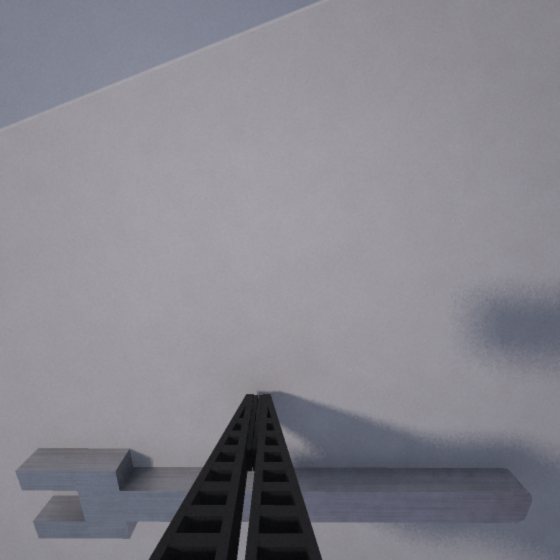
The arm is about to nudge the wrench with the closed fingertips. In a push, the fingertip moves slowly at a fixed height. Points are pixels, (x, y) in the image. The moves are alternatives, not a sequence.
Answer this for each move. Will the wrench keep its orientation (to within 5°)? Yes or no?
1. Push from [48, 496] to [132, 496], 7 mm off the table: Yes
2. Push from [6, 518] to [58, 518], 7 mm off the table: Yes
